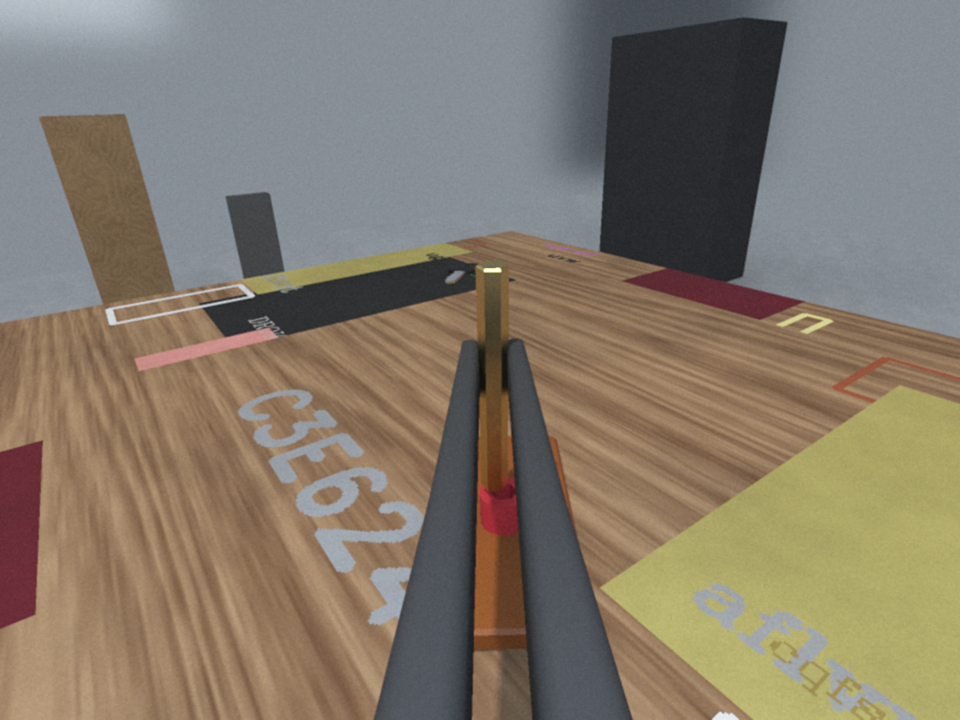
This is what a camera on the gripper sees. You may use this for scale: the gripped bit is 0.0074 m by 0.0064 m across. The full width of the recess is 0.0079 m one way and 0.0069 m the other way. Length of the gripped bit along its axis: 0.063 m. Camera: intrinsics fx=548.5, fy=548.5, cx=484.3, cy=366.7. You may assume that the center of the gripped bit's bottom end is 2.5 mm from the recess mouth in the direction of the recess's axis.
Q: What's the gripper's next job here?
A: Tilt the gripped bit's back end 4 degrees further from the camera, pivoting on its tip. Shift the gripped bit 2 mm to the right. Then guide it straight in.
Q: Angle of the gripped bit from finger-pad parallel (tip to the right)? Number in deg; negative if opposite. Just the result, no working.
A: -1
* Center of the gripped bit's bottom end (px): [494, 484]
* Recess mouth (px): [503, 491]
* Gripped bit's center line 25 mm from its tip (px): [493, 409]
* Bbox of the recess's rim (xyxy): [490, 483, 516, 499]
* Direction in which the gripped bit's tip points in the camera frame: [0.02, 0.87, 0.49]
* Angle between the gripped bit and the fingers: 86 degrees
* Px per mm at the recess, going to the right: 3.6
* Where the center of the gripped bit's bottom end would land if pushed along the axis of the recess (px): [494, 491]
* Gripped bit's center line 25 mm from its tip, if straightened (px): [492, 405]
